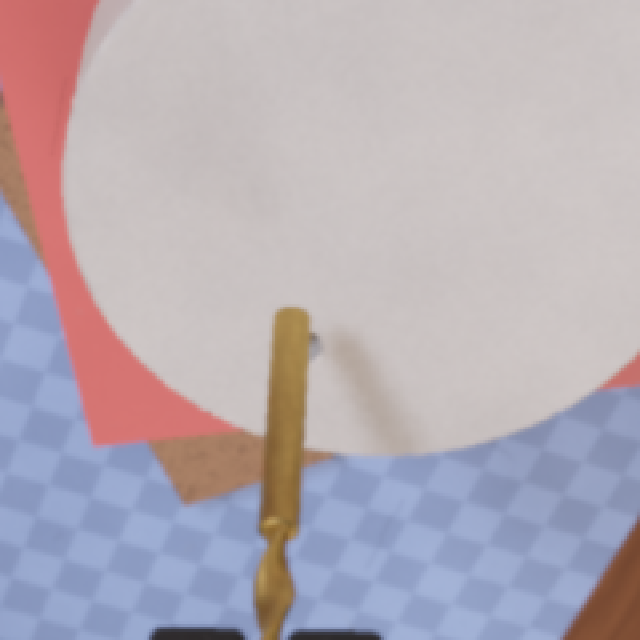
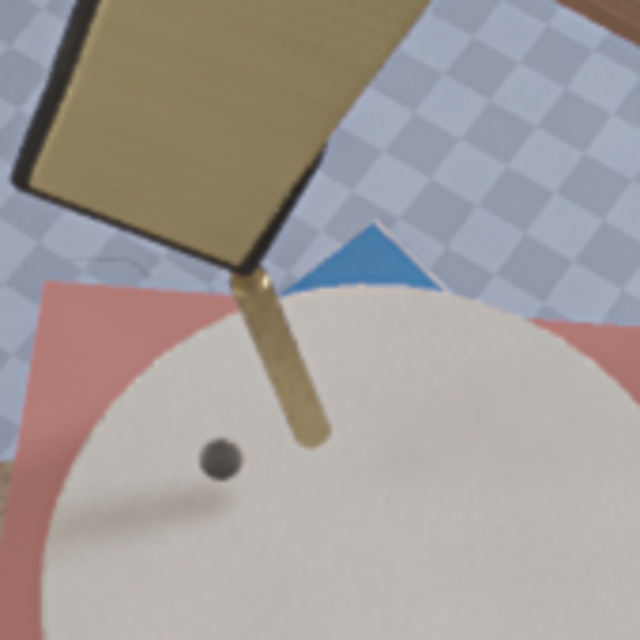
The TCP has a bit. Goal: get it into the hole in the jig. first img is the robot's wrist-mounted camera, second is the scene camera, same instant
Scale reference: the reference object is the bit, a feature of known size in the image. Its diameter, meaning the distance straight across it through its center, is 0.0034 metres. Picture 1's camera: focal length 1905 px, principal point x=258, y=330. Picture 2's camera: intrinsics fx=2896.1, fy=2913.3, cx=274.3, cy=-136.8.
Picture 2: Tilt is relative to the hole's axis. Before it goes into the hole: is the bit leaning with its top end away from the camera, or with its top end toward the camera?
away
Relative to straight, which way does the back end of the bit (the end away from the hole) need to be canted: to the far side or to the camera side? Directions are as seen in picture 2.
Camera side
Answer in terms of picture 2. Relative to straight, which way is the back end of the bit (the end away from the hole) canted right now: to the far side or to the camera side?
Far side
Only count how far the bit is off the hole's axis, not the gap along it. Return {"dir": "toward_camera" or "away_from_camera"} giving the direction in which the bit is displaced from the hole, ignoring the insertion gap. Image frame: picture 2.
{"dir": "toward_camera"}
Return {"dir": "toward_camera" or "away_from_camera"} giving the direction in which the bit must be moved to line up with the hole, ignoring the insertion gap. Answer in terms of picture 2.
{"dir": "away_from_camera"}
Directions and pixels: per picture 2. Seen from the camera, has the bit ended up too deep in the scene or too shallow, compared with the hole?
Too shallow
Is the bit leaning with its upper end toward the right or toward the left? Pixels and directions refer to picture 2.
Its upper end is leaning toward the left.
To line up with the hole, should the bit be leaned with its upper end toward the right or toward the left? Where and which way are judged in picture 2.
Its upper end should be leaned toward the right.
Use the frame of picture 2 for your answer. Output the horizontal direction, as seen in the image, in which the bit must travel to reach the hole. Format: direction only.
left
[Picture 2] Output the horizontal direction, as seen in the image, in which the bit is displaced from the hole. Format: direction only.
right
